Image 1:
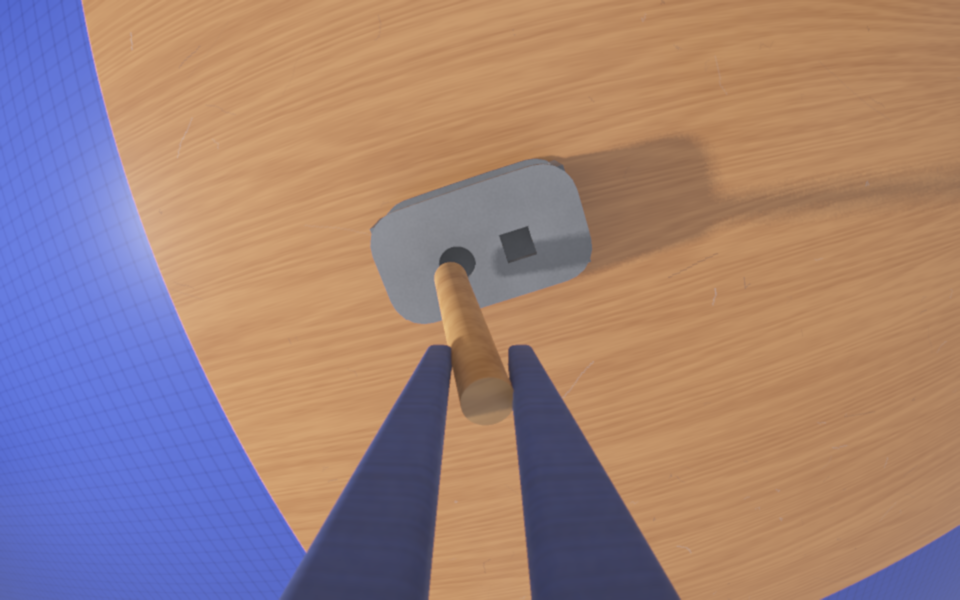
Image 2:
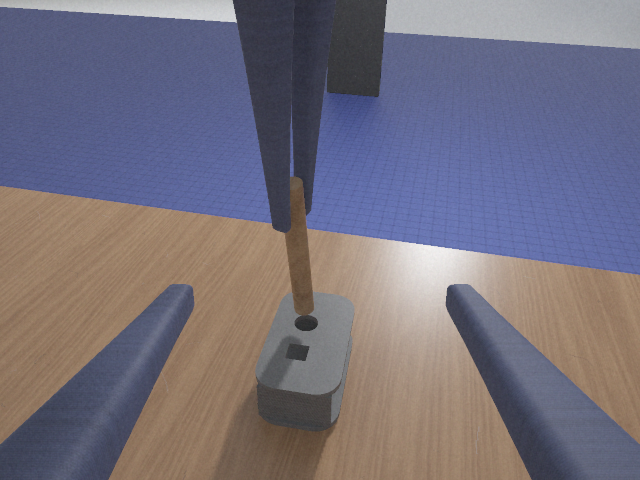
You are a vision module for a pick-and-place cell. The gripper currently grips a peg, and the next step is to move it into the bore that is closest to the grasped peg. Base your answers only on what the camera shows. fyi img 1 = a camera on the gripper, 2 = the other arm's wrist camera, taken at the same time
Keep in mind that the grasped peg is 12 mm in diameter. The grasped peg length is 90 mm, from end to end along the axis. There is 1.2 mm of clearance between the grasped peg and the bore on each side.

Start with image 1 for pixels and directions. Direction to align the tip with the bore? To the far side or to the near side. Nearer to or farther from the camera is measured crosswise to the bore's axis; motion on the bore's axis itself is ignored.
near side
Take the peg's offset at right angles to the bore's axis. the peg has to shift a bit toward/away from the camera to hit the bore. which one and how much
toward, 3.0 mm
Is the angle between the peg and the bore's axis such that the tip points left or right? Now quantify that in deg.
8 degrees left
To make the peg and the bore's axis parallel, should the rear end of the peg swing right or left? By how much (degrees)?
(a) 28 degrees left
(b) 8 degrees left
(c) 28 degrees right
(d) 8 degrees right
b
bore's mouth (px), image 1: (457, 264)
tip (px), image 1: (450, 277)
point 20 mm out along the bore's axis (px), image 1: (454, 279)
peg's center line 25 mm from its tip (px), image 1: (457, 300)
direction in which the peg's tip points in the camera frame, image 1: [-0.14, -0.34, 0.93]
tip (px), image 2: (304, 307)
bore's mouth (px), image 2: (306, 322)
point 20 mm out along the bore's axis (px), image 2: (306, 297)
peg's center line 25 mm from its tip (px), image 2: (301, 278)
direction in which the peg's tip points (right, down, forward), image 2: [0.06, 0.76, 0.65]
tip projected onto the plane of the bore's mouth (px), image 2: (304, 319)
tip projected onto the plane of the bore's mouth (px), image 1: (451, 270)
